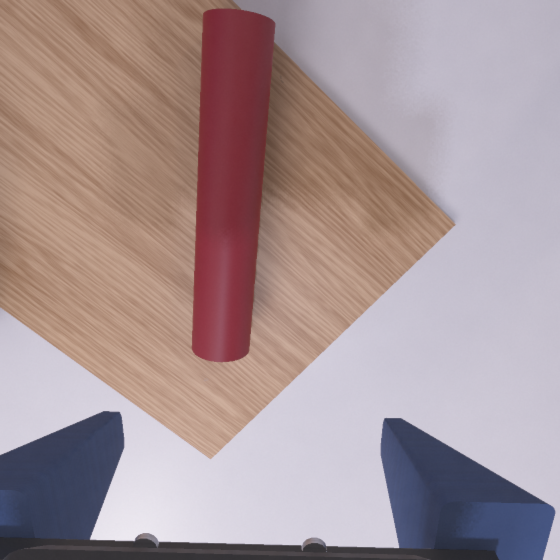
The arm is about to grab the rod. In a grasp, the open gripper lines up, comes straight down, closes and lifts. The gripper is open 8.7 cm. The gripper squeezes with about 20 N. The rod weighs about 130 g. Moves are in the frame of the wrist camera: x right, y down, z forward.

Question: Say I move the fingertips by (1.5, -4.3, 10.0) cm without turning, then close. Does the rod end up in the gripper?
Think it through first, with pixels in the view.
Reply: Open fingertips: (214, 293) and (366, 296)
Their height above the table: 0.9 cm
Way in: a finger hits the rod at (207, 316).
Answer: No.

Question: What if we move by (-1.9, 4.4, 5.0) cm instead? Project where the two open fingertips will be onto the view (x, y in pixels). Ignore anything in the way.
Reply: (122, 486) and (312, 491)

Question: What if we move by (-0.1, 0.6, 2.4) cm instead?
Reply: (142, 423) and (362, 428)

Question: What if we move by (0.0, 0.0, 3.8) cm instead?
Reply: (157, 397) and (361, 402)
